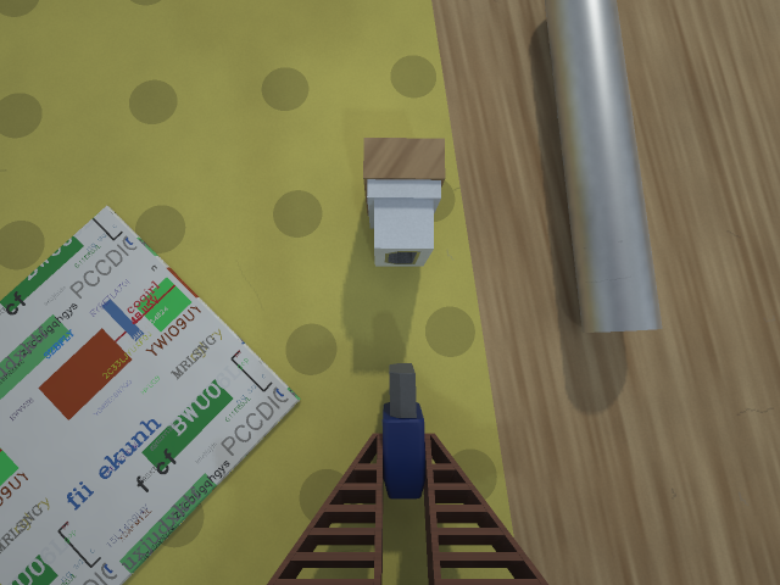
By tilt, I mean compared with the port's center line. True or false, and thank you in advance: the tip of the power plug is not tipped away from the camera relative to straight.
True
